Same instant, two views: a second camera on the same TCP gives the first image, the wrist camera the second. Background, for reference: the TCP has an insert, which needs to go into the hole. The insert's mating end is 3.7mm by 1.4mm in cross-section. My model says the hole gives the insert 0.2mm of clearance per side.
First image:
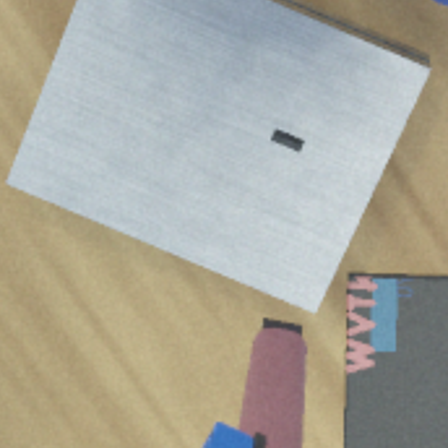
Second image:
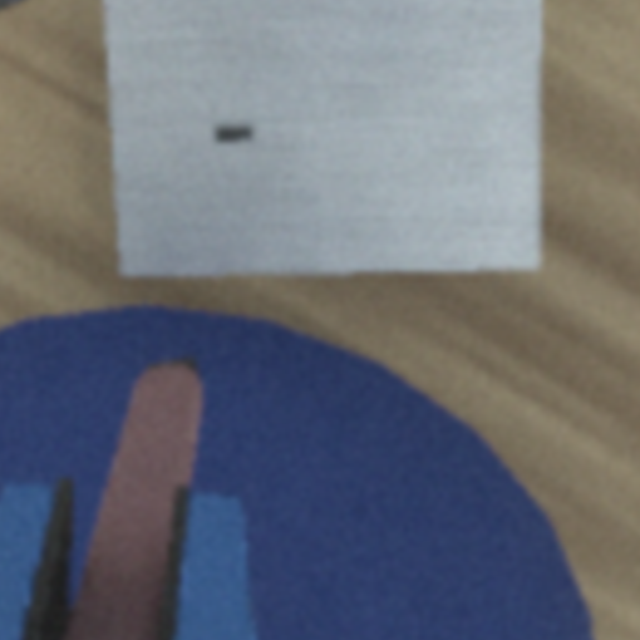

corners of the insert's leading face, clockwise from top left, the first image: [263, 317], [302, 324], [299, 337], [261, 329]
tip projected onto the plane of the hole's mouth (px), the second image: [205, 136]
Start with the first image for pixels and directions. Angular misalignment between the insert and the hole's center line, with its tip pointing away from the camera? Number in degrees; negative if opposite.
-1.7
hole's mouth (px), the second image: [233, 133]
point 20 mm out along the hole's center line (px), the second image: [227, 198]
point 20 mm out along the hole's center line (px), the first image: [277, 190]
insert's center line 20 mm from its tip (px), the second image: [149, 484]
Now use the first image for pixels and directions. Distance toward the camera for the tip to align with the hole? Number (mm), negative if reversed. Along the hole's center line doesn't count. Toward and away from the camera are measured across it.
0.5
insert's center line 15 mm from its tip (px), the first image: [273, 401]
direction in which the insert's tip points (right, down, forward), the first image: [0.07, -0.34, 0.94]
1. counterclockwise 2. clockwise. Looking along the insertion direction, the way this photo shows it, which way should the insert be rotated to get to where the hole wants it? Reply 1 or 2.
2
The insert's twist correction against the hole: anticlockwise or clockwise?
The twist correction is clockwise.
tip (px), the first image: [281, 327]
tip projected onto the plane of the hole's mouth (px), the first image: [309, 147]
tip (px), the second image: [174, 367]
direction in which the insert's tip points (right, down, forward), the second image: [0.12, -0.30, 0.95]
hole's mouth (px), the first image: [287, 140]
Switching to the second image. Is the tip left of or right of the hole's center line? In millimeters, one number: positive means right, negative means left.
-2.9
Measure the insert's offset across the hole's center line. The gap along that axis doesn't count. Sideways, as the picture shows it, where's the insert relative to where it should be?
Too far left
